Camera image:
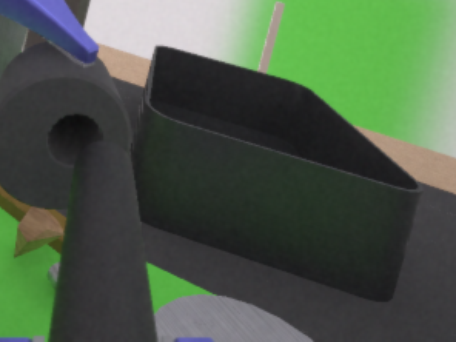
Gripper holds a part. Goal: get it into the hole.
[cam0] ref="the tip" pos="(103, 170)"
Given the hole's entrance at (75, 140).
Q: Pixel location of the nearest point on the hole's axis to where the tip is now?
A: (80, 175)
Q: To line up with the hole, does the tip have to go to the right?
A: No
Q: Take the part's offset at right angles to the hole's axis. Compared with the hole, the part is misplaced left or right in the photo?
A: Right
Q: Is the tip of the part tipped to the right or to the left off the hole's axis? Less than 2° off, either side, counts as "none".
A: Right
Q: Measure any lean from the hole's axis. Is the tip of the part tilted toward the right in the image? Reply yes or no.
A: yes
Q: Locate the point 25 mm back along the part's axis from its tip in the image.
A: (103, 220)
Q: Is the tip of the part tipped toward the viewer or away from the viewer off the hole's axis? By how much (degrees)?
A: 9° away
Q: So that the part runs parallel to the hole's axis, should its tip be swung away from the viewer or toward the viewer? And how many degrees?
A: 9° toward
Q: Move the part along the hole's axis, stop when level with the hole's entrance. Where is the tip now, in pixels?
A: (94, 136)
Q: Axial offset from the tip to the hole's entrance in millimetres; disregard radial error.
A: 19 mm
